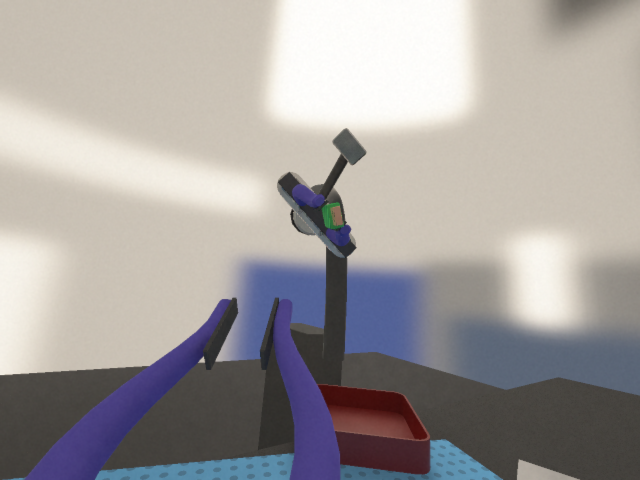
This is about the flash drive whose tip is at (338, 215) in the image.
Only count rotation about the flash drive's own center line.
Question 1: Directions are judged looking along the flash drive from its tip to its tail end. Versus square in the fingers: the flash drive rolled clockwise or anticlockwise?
Clockwise
